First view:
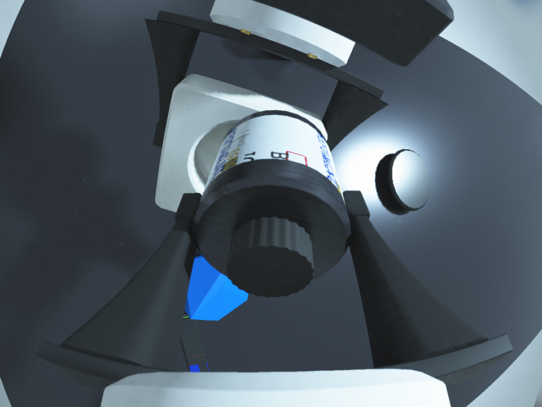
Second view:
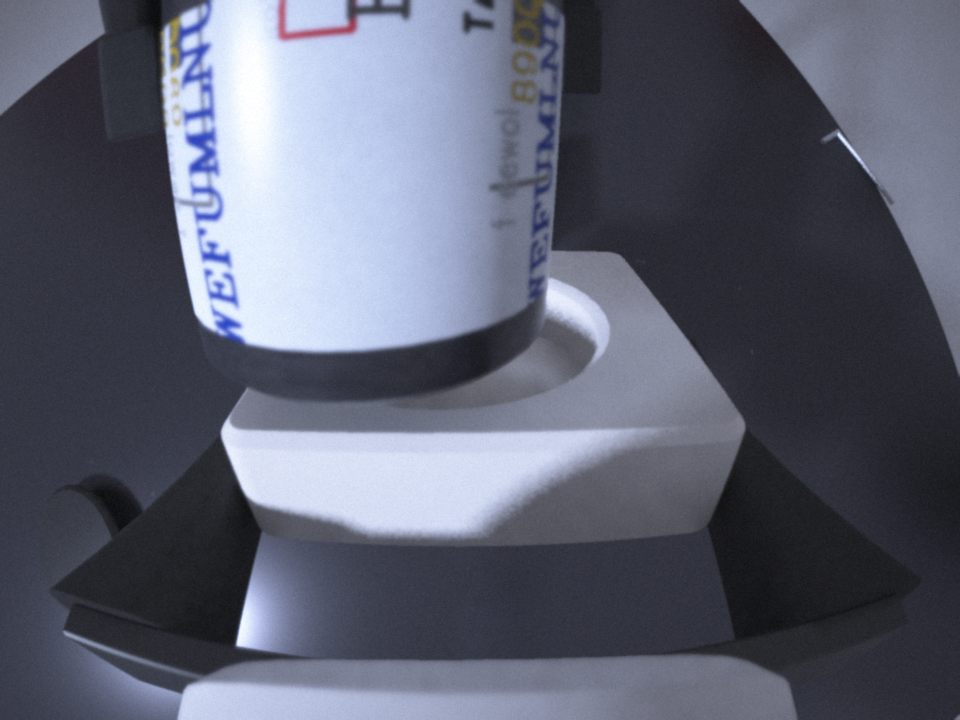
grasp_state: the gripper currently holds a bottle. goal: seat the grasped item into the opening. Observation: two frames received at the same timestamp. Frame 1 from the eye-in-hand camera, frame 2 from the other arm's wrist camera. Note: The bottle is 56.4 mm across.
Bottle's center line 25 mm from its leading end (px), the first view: (273, 189)
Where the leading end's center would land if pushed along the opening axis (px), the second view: (378, 364)
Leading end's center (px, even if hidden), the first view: (274, 160)
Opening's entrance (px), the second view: (450, 316)
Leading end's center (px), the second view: (372, 316)
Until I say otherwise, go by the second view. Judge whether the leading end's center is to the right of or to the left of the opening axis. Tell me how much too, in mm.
Left, 14 mm
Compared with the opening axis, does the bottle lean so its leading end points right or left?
Left
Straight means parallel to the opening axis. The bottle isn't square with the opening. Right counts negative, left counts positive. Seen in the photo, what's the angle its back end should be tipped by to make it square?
2°
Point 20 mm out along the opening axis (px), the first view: (240, 194)
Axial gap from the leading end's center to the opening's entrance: 9 mm
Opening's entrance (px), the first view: (243, 172)
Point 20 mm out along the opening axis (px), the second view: (446, 222)
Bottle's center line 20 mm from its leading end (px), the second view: (365, 197)
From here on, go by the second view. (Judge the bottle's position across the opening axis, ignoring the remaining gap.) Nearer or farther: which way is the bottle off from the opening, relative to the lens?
Nearer
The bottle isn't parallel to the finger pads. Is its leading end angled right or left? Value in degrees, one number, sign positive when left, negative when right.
2
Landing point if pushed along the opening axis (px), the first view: (274, 151)
